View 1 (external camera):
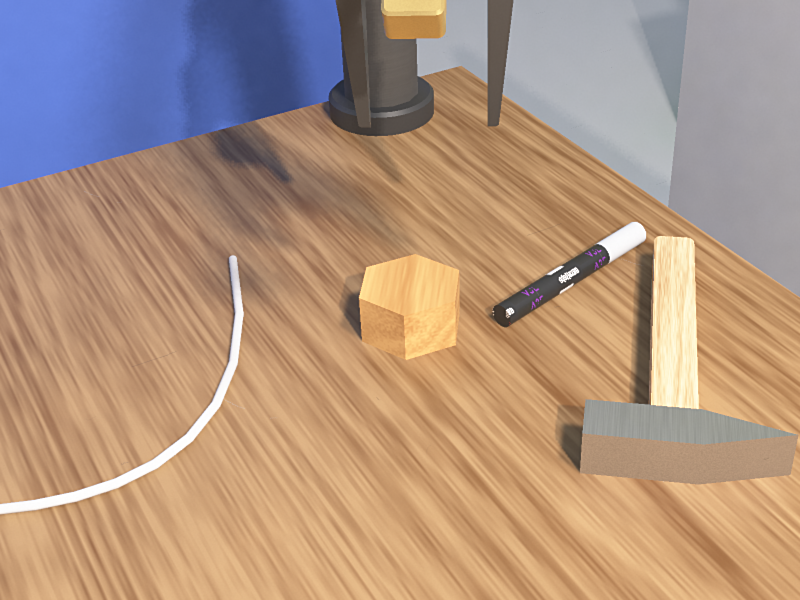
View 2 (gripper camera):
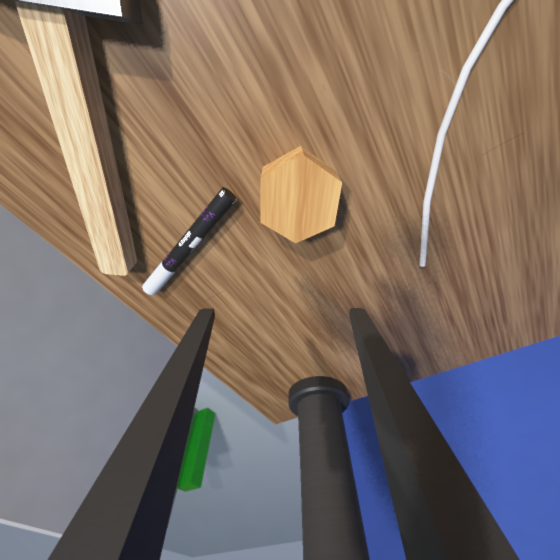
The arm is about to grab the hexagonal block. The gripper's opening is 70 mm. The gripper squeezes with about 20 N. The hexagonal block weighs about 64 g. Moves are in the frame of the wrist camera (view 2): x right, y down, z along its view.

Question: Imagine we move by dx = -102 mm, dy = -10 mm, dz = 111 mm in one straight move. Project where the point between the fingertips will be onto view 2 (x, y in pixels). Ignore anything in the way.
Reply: (170, 286)

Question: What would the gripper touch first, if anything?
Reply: Nothing
